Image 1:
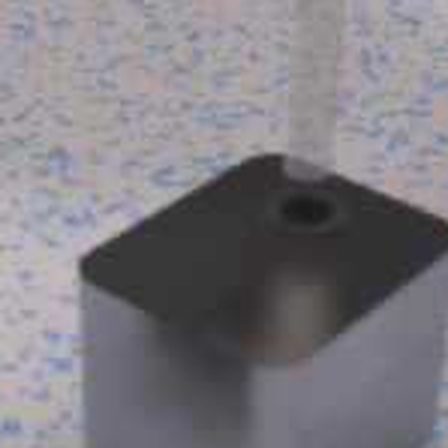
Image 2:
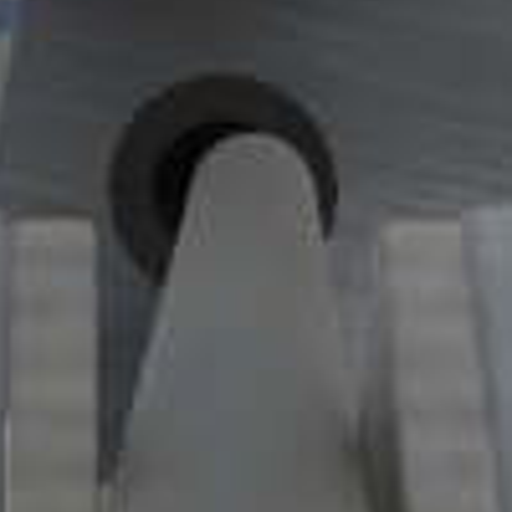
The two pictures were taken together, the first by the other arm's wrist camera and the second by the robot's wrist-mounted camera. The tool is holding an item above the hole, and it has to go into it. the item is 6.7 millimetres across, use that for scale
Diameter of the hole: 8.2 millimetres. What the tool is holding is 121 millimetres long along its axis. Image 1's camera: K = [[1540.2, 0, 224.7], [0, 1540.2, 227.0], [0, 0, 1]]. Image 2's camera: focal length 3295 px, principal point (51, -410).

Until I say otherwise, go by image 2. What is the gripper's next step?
Shift the item 2 mm left. Then push it straight in.
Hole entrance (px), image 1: (306, 209)
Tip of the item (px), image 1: (307, 169)
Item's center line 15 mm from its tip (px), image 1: (315, 74)
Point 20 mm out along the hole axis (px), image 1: (314, 88)
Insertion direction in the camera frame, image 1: [-0.03, 0.85, 0.53]
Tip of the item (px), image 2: (253, 195)
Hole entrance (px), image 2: (223, 191)
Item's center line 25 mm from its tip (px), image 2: (251, 241)
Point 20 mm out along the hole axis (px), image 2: (229, 224)
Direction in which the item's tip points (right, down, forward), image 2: [0.07, 0.10, 0.99]
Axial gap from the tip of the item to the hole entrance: 8 mm
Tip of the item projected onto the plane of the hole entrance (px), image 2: (249, 183)
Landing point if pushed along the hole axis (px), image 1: (305, 215)

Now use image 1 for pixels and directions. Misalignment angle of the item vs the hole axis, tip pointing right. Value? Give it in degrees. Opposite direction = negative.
-1
